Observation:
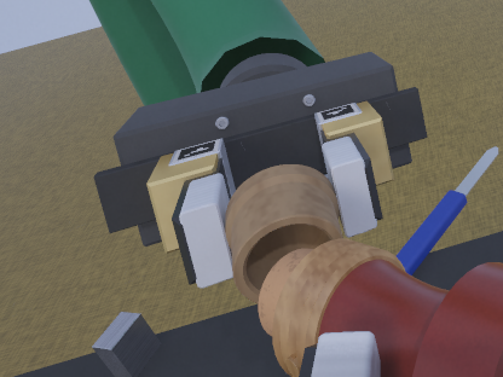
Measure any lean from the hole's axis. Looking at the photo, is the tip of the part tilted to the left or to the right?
To the left.
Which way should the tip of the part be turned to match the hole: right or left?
Right
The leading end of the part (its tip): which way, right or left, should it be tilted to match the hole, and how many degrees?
Right, 30°
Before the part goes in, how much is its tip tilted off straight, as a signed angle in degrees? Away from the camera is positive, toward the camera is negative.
+17°
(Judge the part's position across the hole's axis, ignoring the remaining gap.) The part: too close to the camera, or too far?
Too far
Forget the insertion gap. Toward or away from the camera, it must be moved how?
Toward the camera
